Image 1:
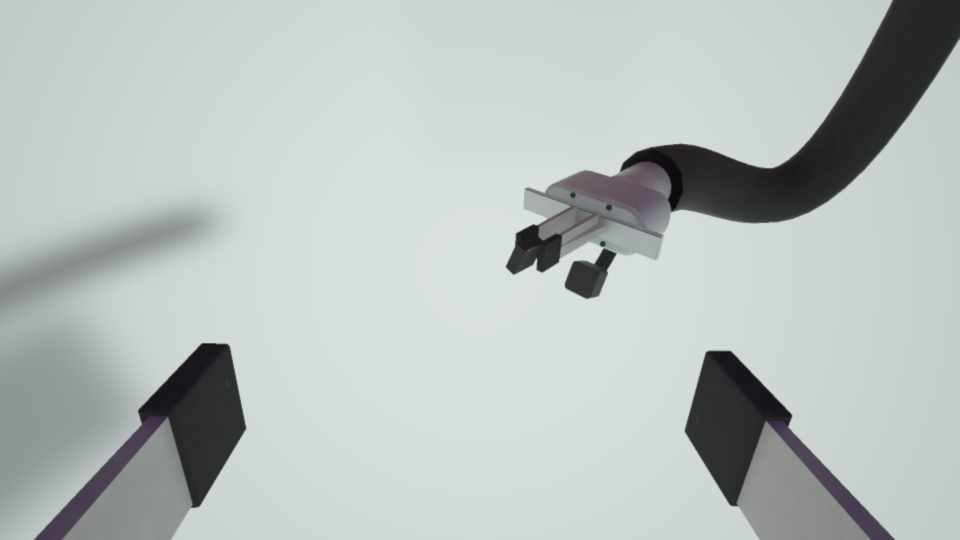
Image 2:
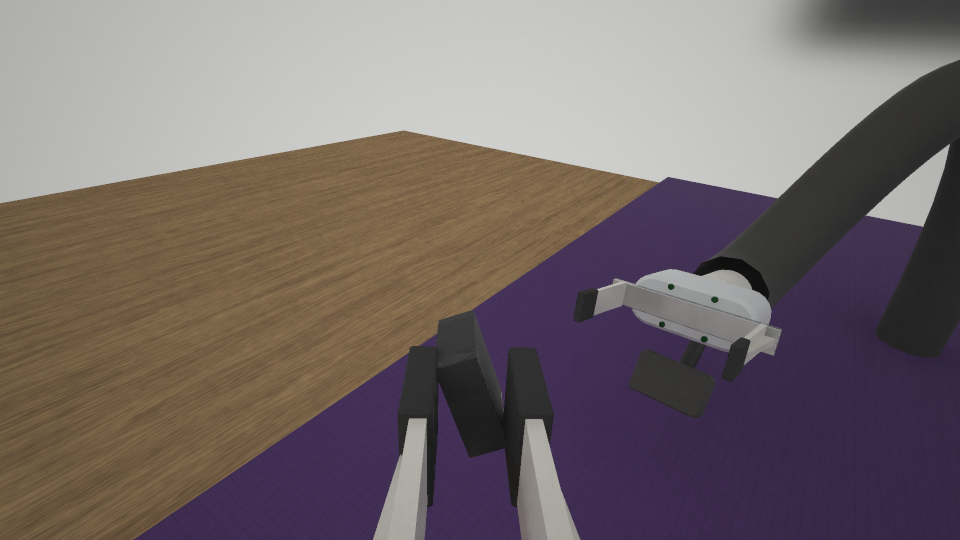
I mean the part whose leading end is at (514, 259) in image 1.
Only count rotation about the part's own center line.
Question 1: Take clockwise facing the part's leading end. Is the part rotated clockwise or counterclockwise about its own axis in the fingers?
Clockwise

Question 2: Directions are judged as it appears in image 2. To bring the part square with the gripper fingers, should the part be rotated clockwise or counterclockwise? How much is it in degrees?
Clockwise, 20°
